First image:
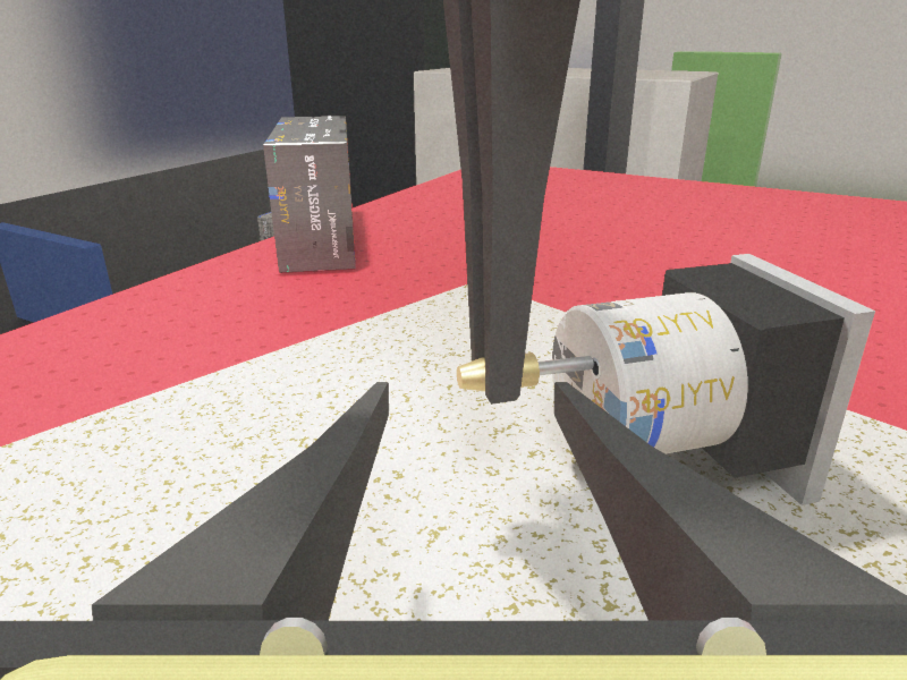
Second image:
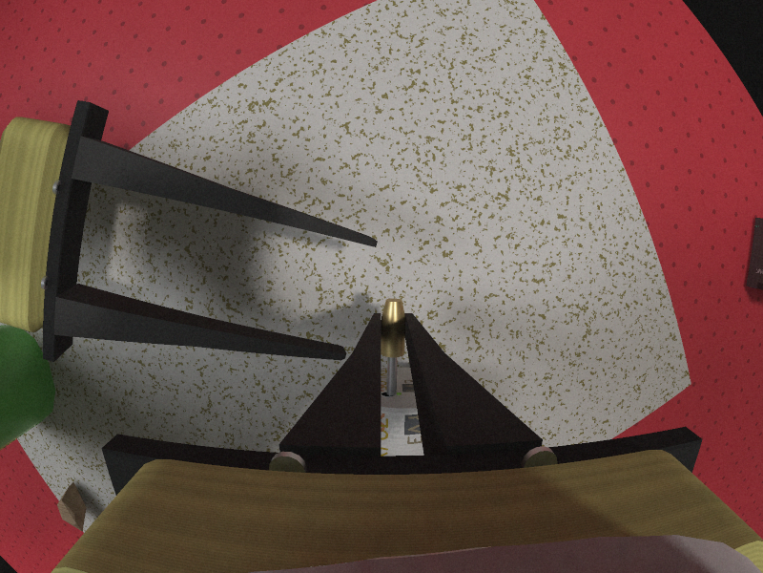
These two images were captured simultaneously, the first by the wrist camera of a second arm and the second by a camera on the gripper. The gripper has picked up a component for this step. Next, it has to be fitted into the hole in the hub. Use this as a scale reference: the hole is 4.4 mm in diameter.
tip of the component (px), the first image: (592, 362)
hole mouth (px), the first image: (595, 368)
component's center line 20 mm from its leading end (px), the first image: (526, 369)
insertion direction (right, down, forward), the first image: [0.96, -0.12, 0.24]
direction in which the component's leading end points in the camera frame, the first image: [0.97, -0.10, 0.23]
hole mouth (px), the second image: (386, 394)
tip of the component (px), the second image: (391, 394)
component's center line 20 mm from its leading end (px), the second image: (392, 348)
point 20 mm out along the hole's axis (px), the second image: (387, 348)
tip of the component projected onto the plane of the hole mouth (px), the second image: (391, 395)
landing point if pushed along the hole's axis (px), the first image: (592, 362)

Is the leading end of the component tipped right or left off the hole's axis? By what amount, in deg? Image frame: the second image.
1 degree left

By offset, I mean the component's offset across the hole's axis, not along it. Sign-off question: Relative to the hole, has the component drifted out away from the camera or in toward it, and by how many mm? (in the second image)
In toward the camera, 0.9 mm

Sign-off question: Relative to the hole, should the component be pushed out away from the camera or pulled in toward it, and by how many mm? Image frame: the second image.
Out away from the camera, 0.9 mm
